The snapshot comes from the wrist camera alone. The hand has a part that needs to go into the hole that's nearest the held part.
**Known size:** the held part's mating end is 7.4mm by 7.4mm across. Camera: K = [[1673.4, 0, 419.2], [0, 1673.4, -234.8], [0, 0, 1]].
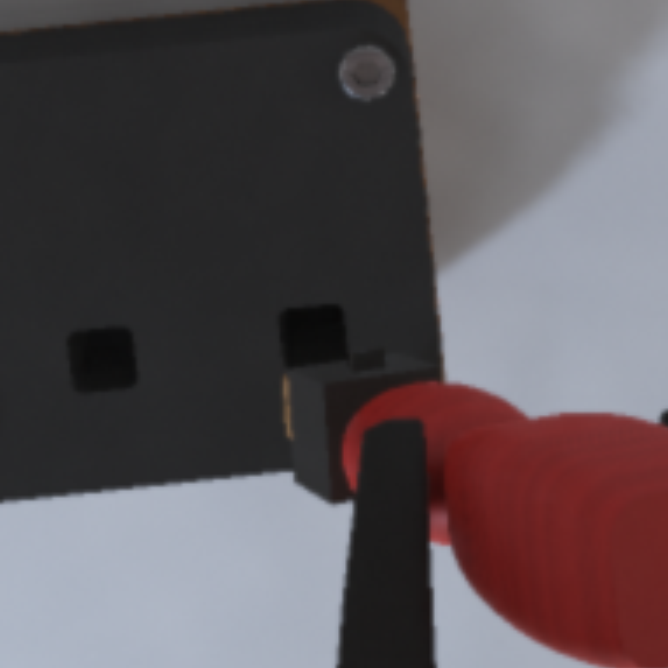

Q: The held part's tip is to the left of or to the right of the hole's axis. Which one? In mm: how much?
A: Right, 1 mm
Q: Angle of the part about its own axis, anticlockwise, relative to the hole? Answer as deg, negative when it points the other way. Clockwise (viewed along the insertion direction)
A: -4
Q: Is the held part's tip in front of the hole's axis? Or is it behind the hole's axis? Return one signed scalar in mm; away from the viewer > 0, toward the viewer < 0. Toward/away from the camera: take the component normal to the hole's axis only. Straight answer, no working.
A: 1
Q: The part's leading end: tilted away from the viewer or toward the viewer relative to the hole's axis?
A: Away
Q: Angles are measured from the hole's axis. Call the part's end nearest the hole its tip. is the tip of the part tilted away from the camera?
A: yes
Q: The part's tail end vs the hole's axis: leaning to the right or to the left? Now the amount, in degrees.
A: Right, 18°
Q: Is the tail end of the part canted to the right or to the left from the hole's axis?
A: Right
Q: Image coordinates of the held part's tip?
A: [313, 401]
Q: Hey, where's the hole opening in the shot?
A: [313, 337]
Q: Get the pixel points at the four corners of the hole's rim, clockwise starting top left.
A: [276, 309], [342, 302], [349, 365], [284, 372]
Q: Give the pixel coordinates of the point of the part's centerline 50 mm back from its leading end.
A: [473, 473]
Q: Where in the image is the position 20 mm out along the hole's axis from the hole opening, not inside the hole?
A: [307, 416]
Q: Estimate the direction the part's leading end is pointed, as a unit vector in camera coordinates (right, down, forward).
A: [-0.36, 0.21, 0.91]
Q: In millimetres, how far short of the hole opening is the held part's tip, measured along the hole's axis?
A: 14 mm
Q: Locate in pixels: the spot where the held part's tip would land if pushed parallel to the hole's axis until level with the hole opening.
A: [317, 348]
